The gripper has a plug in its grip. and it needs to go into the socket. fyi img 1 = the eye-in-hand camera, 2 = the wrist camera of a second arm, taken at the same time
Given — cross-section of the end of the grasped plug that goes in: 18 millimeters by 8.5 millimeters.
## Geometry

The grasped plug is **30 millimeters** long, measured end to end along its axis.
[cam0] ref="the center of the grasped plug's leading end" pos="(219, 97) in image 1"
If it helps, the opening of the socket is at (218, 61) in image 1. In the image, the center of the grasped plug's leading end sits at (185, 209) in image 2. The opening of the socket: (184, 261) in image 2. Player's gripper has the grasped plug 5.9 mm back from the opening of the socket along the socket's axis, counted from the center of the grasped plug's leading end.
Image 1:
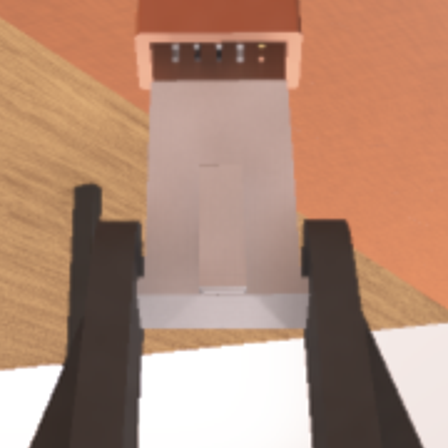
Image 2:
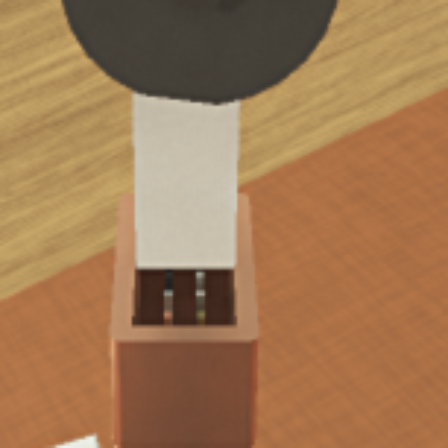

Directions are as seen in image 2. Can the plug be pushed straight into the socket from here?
Yes. It's lined up and straight, so guide it straight in.
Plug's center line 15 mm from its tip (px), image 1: (221, 198)
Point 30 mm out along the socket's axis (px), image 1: (221, 267)
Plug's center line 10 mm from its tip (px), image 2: (185, 116)
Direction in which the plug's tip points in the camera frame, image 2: [0.00, 0.87, 0.49]
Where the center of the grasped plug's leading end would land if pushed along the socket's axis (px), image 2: (185, 261)
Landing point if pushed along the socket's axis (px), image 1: (218, 61)
